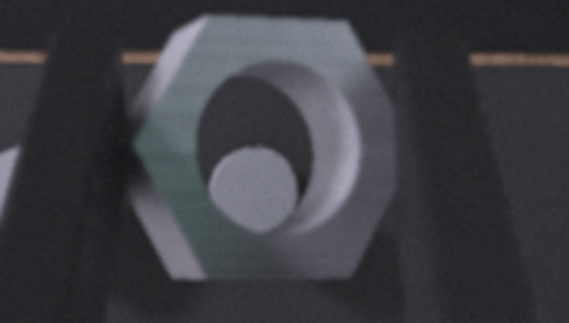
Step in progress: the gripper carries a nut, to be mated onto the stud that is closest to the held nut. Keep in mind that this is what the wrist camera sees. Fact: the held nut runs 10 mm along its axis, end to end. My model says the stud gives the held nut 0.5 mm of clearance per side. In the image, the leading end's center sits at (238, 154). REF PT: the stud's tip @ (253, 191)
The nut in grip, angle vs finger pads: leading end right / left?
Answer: Left

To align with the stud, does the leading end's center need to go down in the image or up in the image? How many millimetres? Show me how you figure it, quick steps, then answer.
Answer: Leading end at (238, 154), stud at (253, 191)
Gap along the axis ≈ 80.4 mm
Pushed straight on, it lands at (247, 180)
Its miss has a component of 10.4 px up in the image
Scale that way ≈ 7.64 px/mm
Offset = 10.4 / 7.64 = 1.4 mm
Answer: 1.4 mm down

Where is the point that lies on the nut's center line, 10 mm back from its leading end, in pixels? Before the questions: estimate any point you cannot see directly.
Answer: (278, 146)

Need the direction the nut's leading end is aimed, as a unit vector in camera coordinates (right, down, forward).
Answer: [-0.31, 0.20, 0.93]

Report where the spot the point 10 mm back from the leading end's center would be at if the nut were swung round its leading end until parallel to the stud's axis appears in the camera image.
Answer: (237, 149)

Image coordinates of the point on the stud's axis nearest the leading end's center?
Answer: (249, 172)
